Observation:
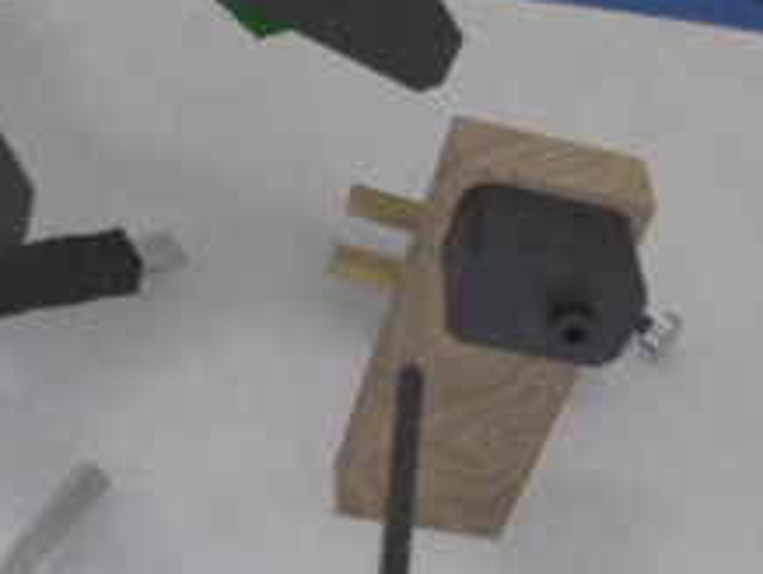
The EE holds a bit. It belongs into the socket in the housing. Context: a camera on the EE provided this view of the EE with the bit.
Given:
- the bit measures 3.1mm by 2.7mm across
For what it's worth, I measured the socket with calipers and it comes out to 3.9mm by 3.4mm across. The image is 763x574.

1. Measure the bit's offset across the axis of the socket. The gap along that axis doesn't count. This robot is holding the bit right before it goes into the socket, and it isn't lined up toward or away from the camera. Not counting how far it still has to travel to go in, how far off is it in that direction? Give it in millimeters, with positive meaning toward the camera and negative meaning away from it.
+22 mm
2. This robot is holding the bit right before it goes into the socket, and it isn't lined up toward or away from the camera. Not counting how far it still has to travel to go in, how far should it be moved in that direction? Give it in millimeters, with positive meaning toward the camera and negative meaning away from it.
-22 mm
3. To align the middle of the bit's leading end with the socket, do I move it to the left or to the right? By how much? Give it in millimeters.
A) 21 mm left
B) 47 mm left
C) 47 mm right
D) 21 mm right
D
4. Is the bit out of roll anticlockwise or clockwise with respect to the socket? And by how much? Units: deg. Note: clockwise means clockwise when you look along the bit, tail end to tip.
Can't tell exactly from this view: probably between 14° clockwise and 35° anticlockwise. A closer look or another angle would help.
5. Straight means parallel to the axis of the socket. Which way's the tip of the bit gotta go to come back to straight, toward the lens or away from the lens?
Toward
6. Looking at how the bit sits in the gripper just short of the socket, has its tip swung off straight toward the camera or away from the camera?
Its tip has swung 3° away from the camera.
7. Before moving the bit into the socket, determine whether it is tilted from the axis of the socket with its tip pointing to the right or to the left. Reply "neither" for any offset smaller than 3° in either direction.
right
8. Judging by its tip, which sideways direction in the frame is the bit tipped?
Right
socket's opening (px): [573, 334]
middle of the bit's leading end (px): [411, 372]
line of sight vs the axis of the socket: 42°
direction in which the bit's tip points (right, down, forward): [0.04, -0.64, 0.76]
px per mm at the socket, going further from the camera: 5.4
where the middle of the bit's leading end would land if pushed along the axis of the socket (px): [406, 221]
